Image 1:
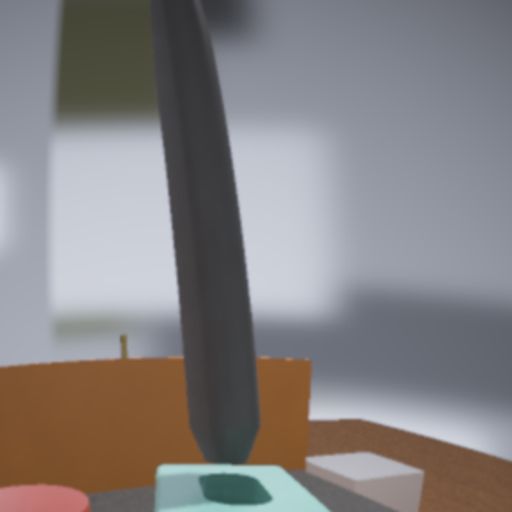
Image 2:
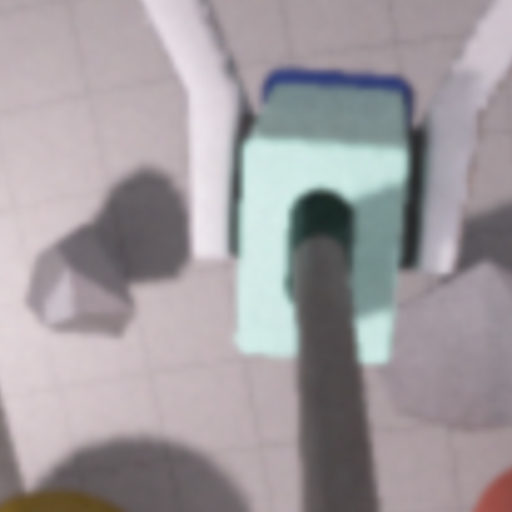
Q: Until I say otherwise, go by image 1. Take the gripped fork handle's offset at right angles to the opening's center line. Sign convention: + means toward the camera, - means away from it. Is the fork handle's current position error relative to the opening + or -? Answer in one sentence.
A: The error is -.
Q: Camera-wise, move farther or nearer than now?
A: Nearer
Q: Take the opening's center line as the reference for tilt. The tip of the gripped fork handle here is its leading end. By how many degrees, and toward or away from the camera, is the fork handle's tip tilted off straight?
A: 4.3 degrees, toward the camera.
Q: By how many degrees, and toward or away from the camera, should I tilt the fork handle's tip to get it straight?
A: 4.3 degrees, away from the camera.
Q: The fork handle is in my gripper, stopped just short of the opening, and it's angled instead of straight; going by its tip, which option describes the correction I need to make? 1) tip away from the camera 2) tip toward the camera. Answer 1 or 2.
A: 1
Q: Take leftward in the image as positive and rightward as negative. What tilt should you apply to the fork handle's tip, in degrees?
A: 5.5°
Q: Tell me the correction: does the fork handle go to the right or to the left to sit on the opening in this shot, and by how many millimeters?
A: To the right, 1.0 millimeters
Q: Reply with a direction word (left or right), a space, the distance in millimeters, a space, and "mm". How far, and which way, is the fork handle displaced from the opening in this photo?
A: left 1.0 mm
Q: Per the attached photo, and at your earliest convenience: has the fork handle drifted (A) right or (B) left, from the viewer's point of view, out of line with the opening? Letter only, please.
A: B
